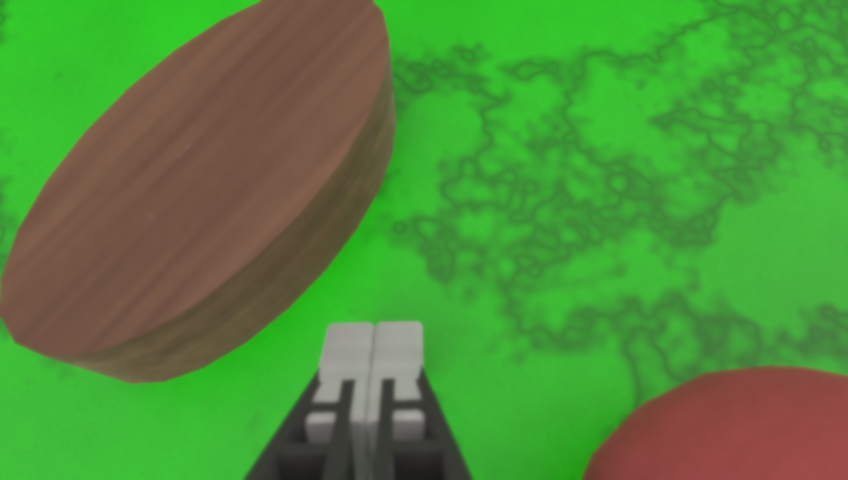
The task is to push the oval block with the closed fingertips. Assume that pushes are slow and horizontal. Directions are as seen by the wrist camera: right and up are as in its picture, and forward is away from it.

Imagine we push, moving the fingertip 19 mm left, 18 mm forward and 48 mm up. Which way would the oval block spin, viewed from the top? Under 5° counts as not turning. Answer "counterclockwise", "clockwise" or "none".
counterclockwise

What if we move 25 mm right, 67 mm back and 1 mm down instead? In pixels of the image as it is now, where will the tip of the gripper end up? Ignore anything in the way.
(542, 471)
